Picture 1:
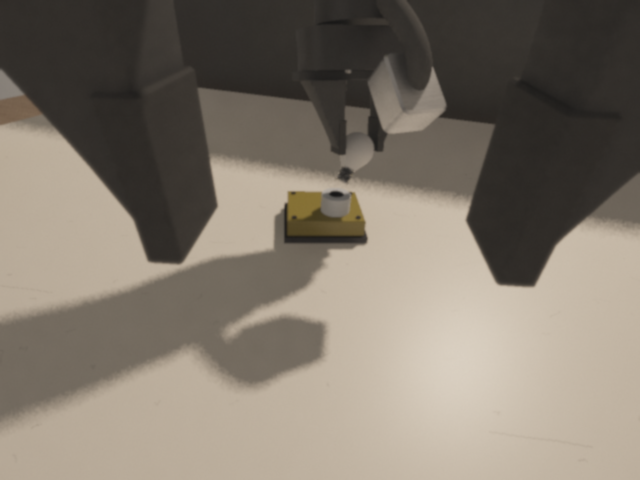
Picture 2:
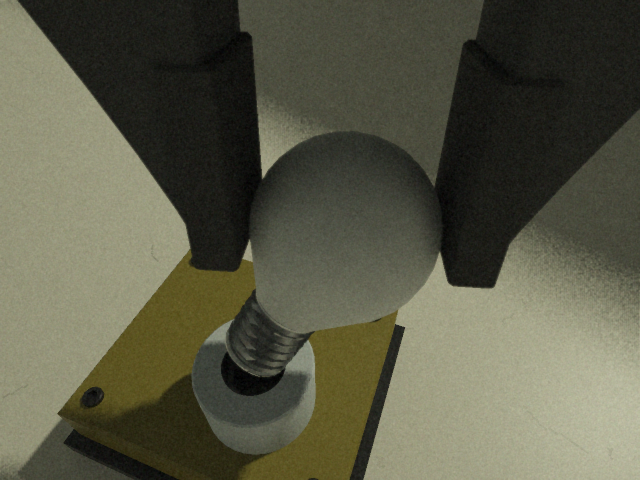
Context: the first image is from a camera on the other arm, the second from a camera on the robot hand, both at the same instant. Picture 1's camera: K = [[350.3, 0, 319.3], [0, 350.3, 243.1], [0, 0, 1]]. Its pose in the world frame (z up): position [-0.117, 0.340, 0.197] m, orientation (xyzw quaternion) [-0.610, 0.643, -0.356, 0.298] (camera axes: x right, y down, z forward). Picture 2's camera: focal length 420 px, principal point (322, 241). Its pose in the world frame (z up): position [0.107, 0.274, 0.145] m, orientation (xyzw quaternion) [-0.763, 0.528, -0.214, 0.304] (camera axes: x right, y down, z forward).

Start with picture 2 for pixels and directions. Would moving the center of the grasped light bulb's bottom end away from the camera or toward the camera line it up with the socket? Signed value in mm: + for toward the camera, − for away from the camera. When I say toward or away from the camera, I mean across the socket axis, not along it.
-3.7

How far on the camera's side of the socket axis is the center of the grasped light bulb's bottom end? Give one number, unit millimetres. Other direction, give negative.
3.7

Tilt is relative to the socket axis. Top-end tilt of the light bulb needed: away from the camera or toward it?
The top end needs tilting 4.2° toward the camera.

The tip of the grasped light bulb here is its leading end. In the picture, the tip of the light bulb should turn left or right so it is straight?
right

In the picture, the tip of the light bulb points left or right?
left
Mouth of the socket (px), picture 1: (336, 194)
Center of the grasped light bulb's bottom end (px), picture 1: (341, 182)
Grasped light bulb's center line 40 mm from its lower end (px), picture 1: (363, 134)
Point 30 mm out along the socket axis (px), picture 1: (339, 158)
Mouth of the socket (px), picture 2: (253, 364)
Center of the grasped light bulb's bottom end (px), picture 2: (255, 348)
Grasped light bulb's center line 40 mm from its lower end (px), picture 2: (397, 157)
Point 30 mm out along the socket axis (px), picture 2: (230, 265)
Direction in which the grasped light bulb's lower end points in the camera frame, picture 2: [-0.53, 0.73, 0.43]
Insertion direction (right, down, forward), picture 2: [-0.01, 0.69, 0.72]
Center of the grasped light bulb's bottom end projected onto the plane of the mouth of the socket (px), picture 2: (262, 379)
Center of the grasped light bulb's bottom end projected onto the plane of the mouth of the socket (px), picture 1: (340, 195)

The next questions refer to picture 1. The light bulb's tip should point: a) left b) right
b

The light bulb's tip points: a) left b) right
a
